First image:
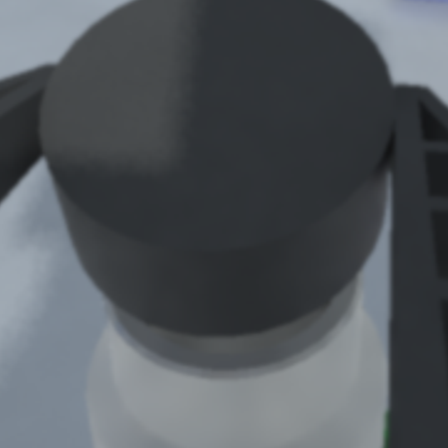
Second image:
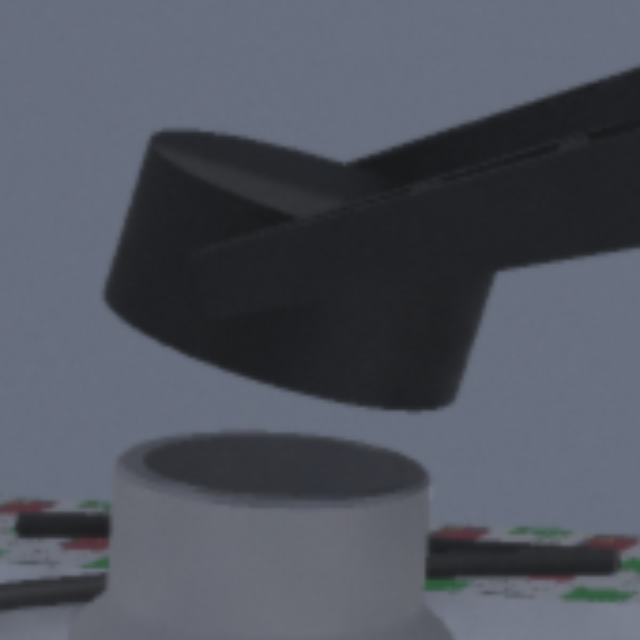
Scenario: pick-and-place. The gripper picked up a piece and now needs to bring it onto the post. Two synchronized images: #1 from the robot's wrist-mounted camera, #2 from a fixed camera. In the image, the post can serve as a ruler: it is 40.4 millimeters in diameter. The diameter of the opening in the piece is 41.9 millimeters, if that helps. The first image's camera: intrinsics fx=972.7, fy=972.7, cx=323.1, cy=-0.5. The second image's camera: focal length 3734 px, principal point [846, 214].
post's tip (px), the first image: [234, 267]
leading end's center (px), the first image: [229, 189]
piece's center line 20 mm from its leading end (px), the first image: [219, 101]
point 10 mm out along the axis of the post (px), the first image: [232, 218]
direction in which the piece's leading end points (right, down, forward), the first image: [0.00, 0.72, 0.69]
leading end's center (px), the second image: [280, 345]
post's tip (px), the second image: [274, 465]
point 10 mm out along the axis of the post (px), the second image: [278, 389]
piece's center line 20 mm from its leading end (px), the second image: [326, 198]
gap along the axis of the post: 16 mm
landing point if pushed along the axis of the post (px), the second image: [273, 465]
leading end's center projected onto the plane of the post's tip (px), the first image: [232, 267]
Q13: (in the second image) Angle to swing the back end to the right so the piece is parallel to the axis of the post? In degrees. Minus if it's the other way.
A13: -13
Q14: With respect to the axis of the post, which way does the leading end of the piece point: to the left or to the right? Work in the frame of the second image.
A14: left
